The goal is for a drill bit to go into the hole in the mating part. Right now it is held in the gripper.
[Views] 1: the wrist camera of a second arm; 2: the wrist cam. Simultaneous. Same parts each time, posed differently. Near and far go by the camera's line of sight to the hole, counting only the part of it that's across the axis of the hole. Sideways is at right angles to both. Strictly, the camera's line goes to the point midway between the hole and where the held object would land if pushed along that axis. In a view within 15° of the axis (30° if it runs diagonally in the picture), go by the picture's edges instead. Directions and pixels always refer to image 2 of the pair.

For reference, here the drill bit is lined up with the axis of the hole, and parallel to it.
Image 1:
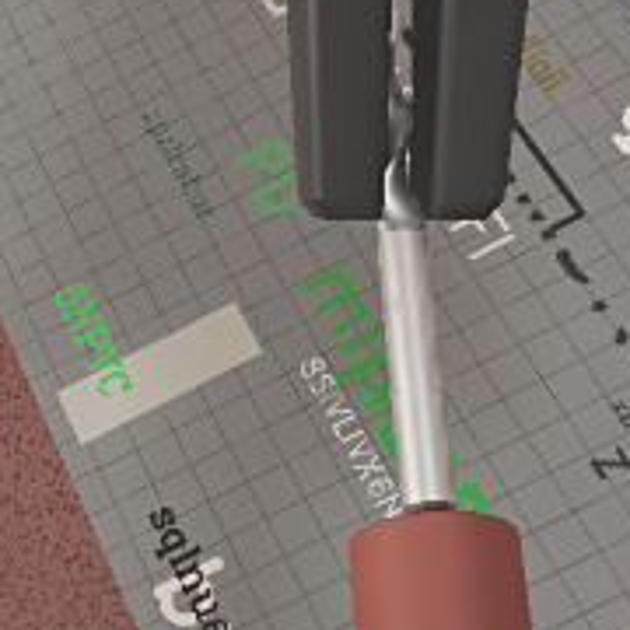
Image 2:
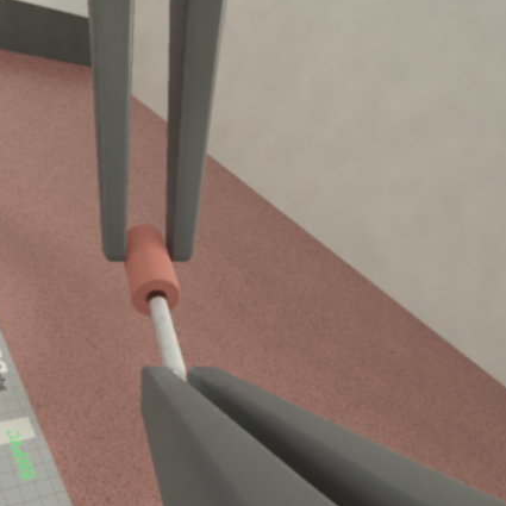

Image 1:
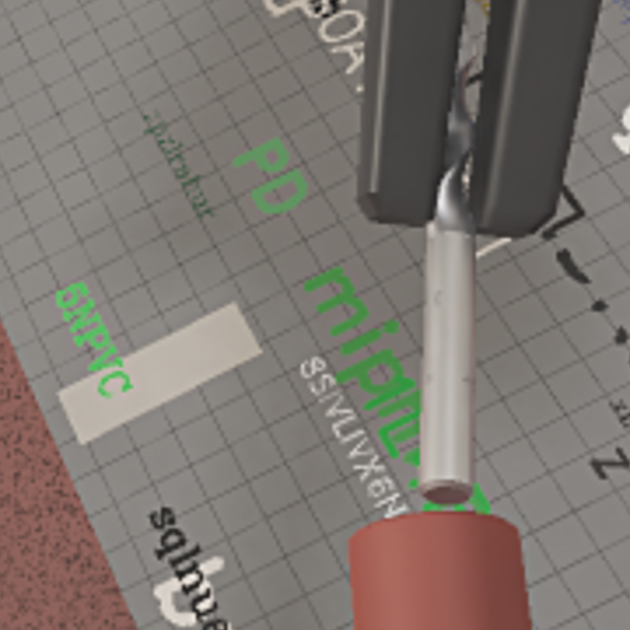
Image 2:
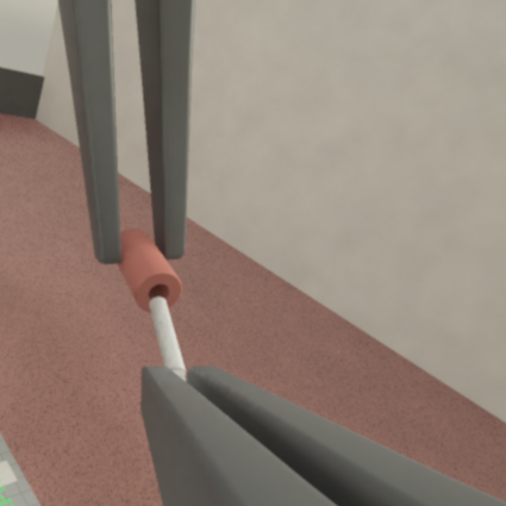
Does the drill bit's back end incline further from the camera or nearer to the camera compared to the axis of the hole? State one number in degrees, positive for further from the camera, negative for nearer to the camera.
1

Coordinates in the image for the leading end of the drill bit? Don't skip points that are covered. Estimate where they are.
[157, 302]
